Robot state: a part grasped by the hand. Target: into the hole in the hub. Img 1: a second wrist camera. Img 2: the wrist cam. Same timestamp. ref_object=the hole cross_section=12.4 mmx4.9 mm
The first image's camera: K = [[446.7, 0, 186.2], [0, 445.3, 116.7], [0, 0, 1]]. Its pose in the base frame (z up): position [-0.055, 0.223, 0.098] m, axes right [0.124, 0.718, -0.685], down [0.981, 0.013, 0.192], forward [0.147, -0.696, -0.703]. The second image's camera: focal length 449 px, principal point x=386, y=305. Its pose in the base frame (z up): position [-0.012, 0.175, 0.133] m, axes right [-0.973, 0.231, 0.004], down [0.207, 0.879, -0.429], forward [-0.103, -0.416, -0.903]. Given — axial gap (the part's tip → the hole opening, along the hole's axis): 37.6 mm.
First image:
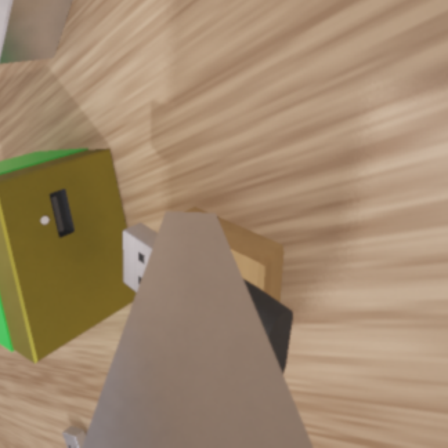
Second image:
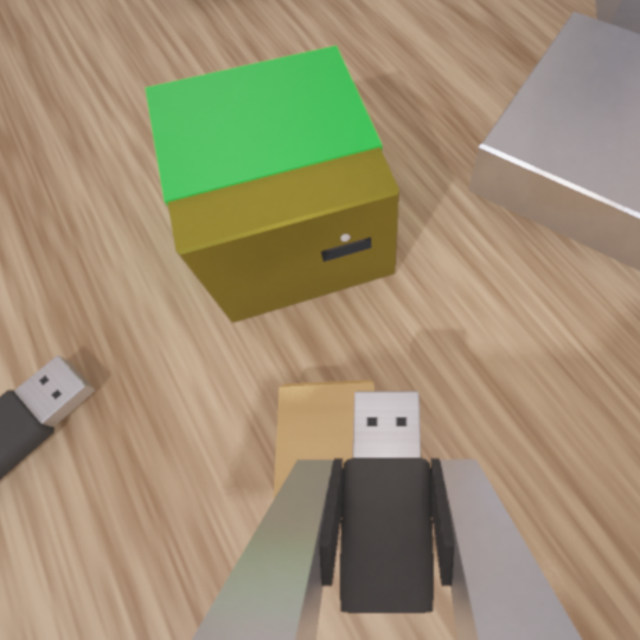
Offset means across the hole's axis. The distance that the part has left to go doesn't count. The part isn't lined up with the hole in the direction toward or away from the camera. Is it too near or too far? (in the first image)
Too near

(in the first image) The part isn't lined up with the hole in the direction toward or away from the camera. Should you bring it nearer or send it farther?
Farther

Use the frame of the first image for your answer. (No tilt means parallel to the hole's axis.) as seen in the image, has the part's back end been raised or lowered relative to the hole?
it's been lowered.

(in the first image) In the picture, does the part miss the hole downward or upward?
It misses downward in the picture.

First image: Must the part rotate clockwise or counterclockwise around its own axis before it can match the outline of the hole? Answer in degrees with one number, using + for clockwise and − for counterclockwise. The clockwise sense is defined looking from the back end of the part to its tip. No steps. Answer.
0

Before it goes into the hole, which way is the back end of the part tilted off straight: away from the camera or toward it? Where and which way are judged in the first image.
The back end is tilted 8° away from the camera.

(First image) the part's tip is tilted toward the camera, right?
yes
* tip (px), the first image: x=131, y=251
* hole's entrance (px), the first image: x=62, y=213
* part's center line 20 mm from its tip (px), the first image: x=206, y=304
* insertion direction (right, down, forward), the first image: [-0.70, 0.09, 0.71]
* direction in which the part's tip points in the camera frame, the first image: [-0.71, -0.24, 0.66]
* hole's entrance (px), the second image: x=346, y=249
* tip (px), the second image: x=386, y=394
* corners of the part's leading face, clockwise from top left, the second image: x=354, y=390, x=419, y=390, x=417, y=397, x=356, y=397
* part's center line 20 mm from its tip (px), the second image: x=386, y=509
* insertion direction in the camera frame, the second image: [-0.33, -0.85, 0.40]
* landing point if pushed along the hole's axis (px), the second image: x=331, y=237
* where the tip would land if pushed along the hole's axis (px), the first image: x=42, y=233
